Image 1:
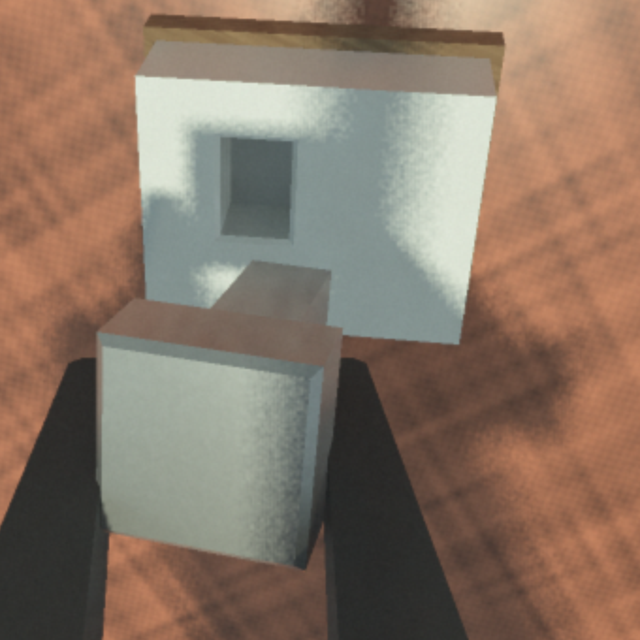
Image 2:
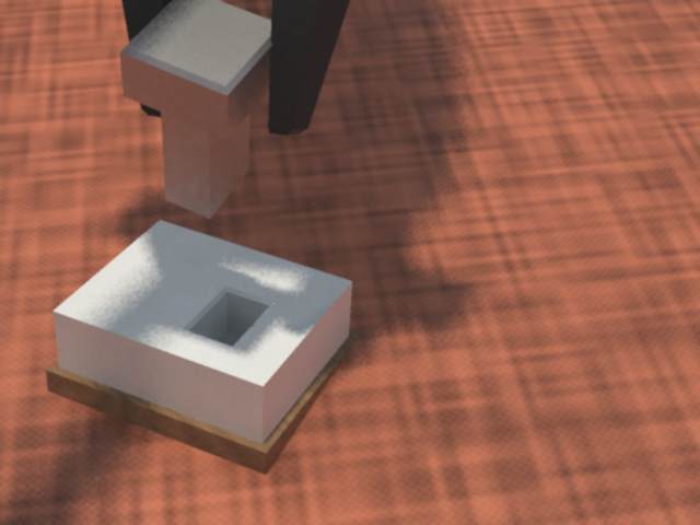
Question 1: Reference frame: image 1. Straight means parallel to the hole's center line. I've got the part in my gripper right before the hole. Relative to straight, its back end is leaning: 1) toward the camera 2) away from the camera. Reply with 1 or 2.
1

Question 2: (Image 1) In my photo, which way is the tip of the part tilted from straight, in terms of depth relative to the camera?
Away from the camera

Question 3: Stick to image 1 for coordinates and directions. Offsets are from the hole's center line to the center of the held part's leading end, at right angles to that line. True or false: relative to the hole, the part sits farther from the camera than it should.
True

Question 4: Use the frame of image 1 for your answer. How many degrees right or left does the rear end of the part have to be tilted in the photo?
10° right.

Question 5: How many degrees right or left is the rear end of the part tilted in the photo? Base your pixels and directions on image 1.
10° left.

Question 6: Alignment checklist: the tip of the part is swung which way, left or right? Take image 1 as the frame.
right

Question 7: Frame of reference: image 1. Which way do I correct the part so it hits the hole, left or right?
left

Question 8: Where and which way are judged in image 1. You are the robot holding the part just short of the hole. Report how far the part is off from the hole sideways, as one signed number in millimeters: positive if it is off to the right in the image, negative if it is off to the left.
+9 mm
